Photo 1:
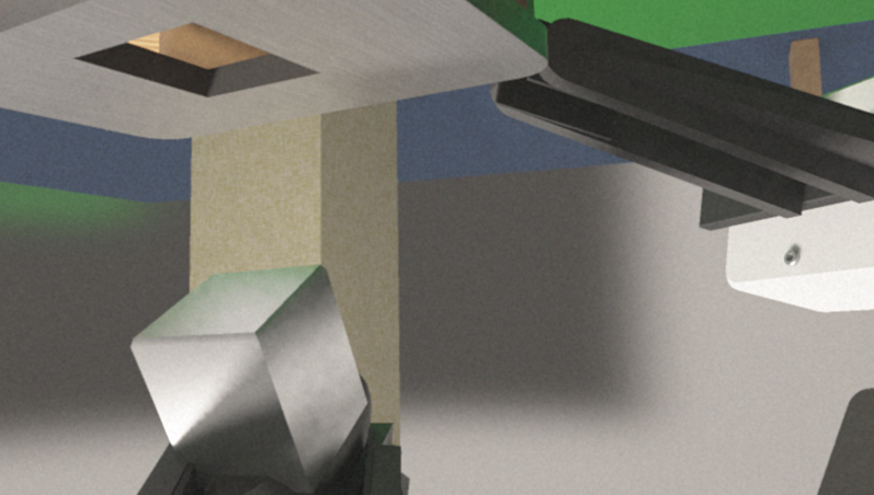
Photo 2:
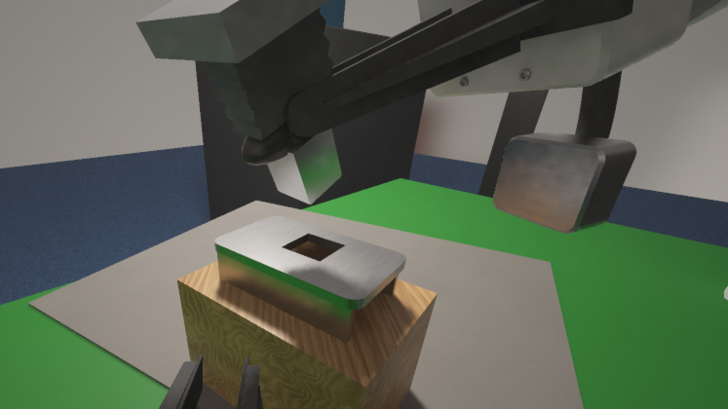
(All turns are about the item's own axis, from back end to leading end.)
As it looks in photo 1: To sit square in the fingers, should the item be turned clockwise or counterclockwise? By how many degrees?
Counterclockwise, 19°

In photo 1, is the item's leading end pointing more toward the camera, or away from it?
Toward

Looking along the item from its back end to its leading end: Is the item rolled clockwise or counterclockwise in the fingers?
Counterclockwise

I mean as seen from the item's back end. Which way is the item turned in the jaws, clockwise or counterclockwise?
Counterclockwise

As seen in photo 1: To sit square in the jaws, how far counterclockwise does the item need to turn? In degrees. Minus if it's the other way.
19
